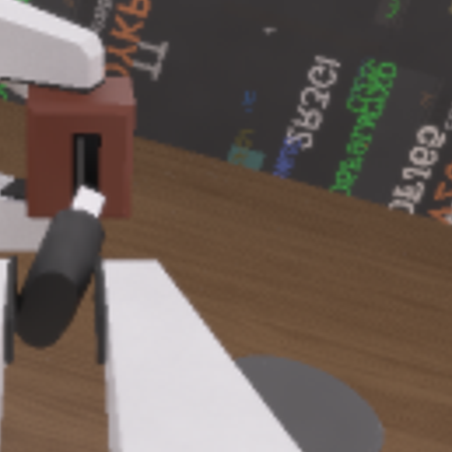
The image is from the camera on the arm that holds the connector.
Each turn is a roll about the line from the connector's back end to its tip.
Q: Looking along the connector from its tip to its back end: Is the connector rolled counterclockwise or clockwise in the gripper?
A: counterclockwise

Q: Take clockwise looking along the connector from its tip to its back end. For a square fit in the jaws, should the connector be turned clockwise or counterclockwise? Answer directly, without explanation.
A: clockwise

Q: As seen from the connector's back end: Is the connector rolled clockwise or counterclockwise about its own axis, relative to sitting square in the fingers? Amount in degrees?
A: clockwise, 21°
